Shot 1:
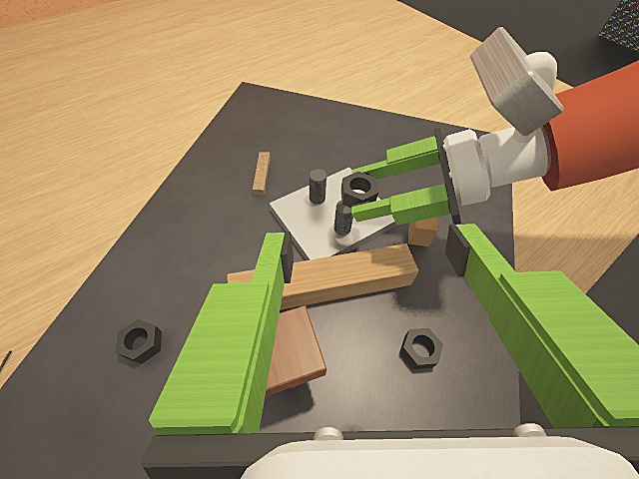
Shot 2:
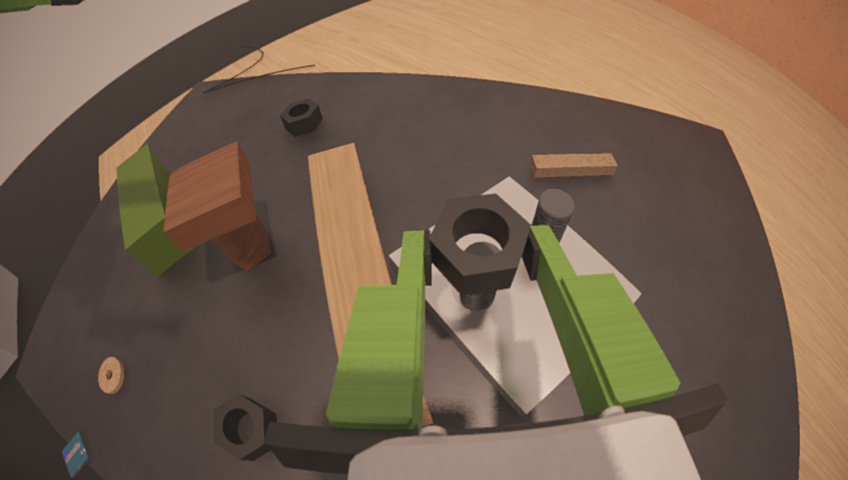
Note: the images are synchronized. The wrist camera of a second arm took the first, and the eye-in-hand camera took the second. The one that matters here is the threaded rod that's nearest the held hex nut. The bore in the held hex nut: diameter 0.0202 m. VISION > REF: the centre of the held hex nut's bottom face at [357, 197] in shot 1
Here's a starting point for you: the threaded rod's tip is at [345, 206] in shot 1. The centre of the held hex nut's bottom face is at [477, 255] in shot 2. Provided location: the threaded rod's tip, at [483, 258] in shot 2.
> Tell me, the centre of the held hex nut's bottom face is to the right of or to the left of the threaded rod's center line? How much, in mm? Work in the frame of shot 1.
11 mm right
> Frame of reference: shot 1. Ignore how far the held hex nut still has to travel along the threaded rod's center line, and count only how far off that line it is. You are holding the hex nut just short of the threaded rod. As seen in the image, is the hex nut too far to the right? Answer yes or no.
Yes
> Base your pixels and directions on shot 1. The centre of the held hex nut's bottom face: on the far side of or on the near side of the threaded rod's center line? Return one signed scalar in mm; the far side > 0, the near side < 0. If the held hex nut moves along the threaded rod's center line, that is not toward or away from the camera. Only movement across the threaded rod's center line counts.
-3
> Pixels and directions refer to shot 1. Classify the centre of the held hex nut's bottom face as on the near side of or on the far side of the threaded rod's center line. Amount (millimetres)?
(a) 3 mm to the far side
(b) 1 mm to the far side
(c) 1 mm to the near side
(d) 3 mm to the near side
d
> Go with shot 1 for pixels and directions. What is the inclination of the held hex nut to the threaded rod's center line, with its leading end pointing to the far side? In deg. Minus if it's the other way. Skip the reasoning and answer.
-0.4
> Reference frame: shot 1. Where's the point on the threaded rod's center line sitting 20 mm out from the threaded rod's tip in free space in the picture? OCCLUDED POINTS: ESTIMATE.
[347, 192]
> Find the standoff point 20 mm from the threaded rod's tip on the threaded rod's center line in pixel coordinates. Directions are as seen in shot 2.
[486, 233]
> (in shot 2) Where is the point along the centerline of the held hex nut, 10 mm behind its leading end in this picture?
[479, 241]
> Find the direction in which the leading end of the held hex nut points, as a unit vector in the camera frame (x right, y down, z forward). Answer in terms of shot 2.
[0.05, 0.53, 0.84]
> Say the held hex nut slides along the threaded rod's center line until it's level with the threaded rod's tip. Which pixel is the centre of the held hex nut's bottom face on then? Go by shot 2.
[474, 278]
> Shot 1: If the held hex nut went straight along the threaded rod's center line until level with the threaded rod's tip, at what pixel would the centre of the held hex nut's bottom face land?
[355, 210]
